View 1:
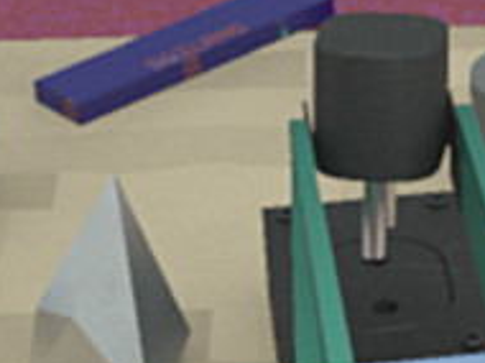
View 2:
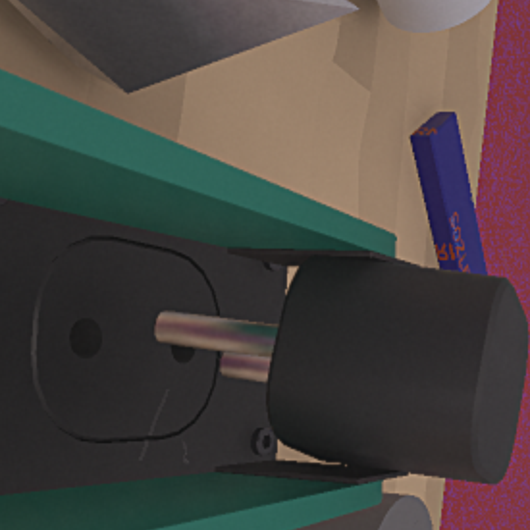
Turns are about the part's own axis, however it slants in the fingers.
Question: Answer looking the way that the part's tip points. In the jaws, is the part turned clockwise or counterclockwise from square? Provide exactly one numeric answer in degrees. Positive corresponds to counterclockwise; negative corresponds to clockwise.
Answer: -13
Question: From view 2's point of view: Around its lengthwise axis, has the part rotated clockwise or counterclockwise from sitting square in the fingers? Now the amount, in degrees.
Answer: clockwise, 13 deg
